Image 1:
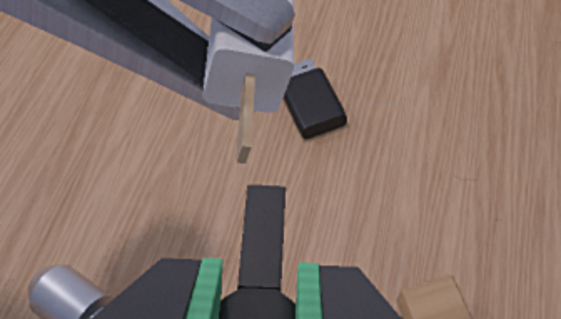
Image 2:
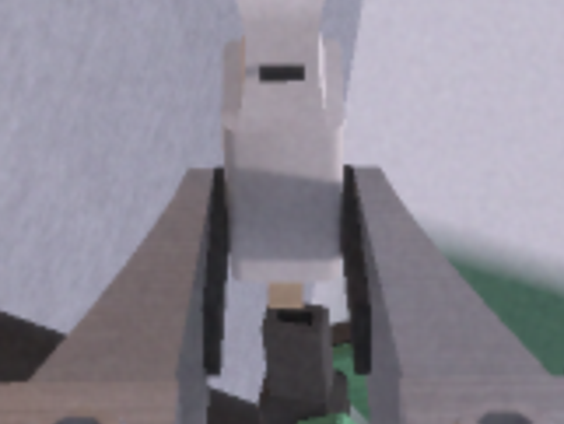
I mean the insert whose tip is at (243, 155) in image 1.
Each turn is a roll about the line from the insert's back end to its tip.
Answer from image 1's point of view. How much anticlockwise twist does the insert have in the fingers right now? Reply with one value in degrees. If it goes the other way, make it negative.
-0.1
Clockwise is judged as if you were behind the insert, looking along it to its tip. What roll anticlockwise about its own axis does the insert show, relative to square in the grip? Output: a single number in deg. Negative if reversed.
+0.1
